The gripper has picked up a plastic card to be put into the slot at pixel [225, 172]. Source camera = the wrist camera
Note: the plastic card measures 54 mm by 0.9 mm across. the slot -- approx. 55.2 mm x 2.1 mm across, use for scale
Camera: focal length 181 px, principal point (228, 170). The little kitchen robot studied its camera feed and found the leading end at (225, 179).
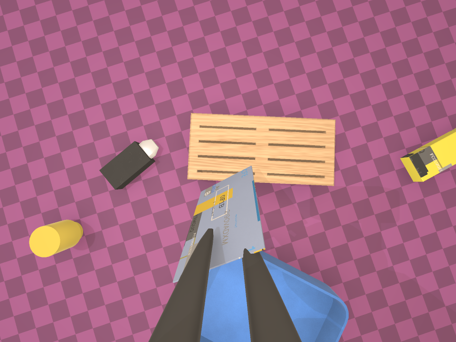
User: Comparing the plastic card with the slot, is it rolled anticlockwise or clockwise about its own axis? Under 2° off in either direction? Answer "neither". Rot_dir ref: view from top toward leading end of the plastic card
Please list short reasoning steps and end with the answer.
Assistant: Across its leading end, its midline runs from (202, 191) to (250, 166)
Matched to the slot, that would run from (197, 177) to (253, 180)
So it's rolled about 34° anticlockwise
Answer: anticlockwise
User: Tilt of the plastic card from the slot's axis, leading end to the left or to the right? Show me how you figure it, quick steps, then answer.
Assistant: Leading end at (225, 179)
50 mm back along its center line: (221, 217)
If it were straight, that would be at (224, 179)
The difference has a component of 3.4 px to the left
At about 1.54 px/mm, that's 3.4 / 1.54 = 2.2 mm
Its top leans asin(2.2 / 50) = 3° that way, so its leading end points to the right
Answer: right
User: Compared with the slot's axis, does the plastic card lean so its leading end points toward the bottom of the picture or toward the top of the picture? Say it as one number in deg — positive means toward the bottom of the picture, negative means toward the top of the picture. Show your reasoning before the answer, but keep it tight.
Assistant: Leading end at (225, 179)
50 mm back along its center line: (221, 217)
If it were straight, that would be at (224, 179)
The difference has a component of 38.4 px toward the bottom of the picture
At about 1.55 px/mm, that's 38.4 / 1.55 = 24.8 mm
Its top leans asin(24.8 / 50) = 30° that way, so its leading end points toward the top of the picture
Answer: -30
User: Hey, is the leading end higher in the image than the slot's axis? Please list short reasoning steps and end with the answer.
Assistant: Leading end at (225, 179), slot at (225, 172)
Gap along the axis ≈ 8.9 mm
Pushed straight in, it lands at (225, 179)
Its miss has a component of 7.1 px toward the bottom of the picture
Scale that way ≈ 1.04 px/mm
Offset = 7.1 / 1.04 = 6.8 mm
Answer: no
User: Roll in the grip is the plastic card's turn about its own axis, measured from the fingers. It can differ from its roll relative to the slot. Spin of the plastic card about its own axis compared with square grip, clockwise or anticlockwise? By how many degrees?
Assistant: anticlockwise, 32°
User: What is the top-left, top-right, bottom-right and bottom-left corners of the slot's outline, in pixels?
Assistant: (197, 169), (254, 172), (254, 174), (197, 172)
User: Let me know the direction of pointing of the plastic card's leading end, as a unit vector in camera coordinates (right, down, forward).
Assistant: [0.04, -0.46, 0.89]
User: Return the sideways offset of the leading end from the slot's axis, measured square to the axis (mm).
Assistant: 6.8 mm
